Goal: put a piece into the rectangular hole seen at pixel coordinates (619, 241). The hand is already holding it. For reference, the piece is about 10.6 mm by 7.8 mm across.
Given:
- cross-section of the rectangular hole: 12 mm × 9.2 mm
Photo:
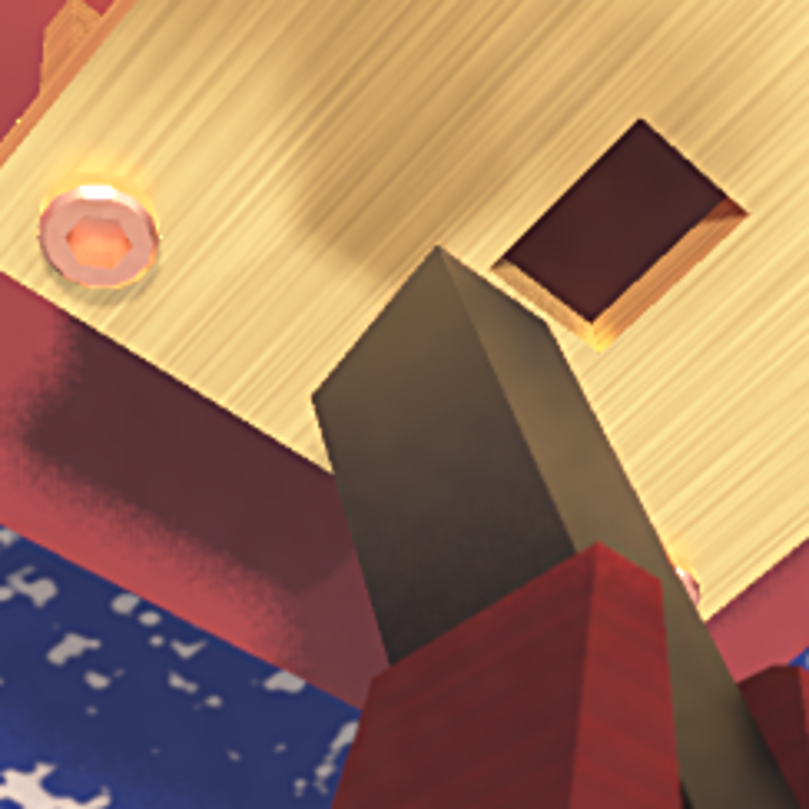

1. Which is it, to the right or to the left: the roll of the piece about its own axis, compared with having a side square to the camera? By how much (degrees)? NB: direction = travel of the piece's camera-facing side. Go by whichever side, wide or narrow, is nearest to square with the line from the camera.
Left, 31.3°
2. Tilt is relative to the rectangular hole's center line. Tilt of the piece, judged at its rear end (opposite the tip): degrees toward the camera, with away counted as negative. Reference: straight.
3.8°
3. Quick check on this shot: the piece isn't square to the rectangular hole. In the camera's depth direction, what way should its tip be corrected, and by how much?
Toward the camera, 3.8°
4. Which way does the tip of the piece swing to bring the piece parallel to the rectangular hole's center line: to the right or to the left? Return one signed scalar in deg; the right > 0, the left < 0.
6.2
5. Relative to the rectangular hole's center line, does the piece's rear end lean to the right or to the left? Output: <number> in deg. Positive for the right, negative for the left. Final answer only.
6.2
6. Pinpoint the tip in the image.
[429, 359]
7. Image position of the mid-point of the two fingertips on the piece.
[613, 674]
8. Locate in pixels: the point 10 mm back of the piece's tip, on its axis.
[470, 460]
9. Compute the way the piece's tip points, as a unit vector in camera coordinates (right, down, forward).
[-0.28, -0.62, 0.73]
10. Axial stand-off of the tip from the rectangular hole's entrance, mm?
7.5 mm
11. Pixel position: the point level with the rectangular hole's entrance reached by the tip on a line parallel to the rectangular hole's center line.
[414, 280]
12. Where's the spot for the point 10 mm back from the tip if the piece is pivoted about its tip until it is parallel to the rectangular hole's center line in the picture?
[453, 477]
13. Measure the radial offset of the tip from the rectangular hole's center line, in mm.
11.7 mm
